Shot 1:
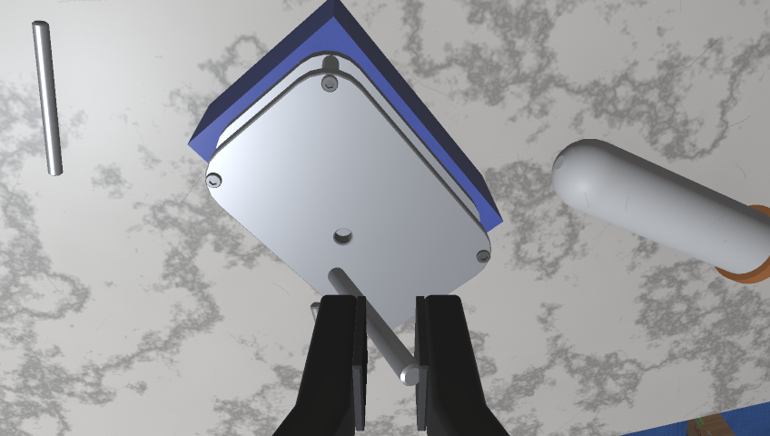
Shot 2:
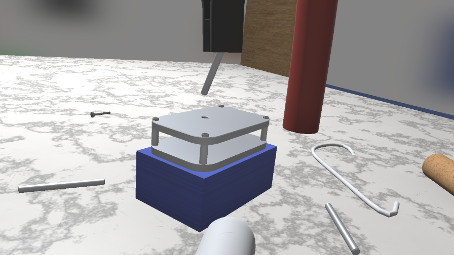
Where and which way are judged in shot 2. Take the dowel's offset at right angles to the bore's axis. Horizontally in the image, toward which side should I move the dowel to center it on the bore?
The right.

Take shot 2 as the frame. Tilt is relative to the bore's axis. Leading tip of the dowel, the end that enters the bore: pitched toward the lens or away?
Away

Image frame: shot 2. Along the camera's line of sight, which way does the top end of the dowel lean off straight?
Toward the camera

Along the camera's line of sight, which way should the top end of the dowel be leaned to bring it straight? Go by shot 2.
Away from the camera

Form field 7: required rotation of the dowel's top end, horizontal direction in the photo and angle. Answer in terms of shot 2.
Left, 16°

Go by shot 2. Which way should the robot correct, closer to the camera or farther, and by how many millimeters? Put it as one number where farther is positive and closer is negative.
-1.9 mm

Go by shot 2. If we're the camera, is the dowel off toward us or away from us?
away from us

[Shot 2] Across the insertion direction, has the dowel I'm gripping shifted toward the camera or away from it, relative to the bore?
It has shifted away from the camera.
